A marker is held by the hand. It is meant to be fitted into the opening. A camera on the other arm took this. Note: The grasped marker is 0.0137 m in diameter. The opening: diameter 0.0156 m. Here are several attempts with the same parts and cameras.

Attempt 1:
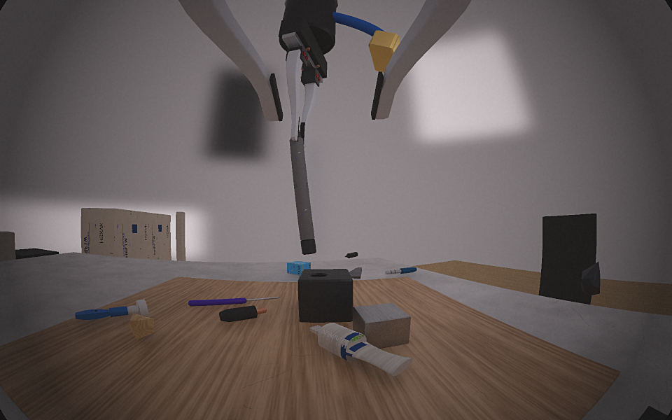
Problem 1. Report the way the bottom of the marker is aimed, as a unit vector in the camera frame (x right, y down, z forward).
[0.13, 0.99, -0.08]
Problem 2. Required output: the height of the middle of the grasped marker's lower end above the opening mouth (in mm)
19.6

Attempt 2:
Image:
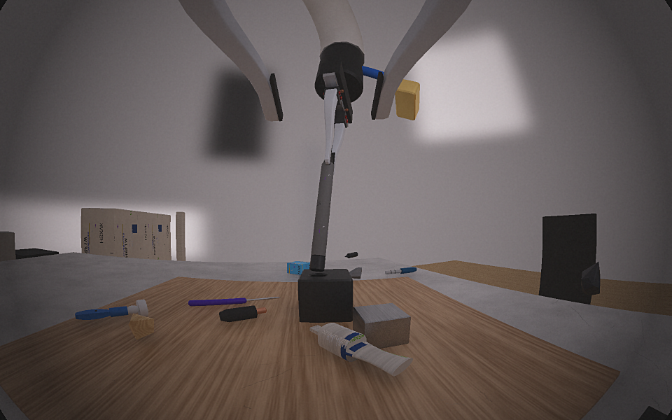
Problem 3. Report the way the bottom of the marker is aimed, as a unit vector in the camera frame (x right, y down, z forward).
[-0.08, 0.92, -0.38]
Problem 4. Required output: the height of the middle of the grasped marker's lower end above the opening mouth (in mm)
4.7

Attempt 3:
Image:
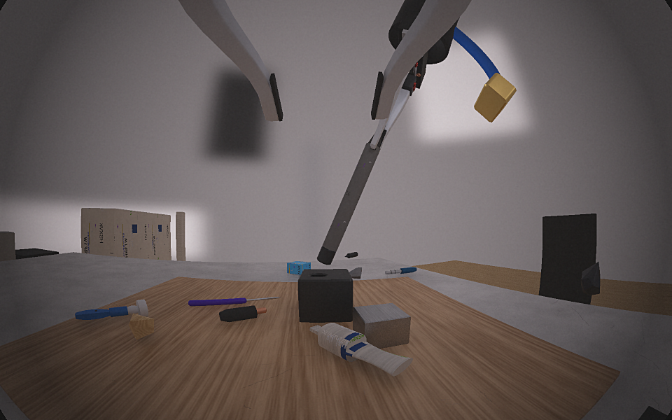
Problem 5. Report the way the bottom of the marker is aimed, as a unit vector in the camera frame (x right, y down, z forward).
[-0.40, 0.92, 0.03]
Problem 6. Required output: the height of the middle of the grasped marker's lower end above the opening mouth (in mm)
13.4
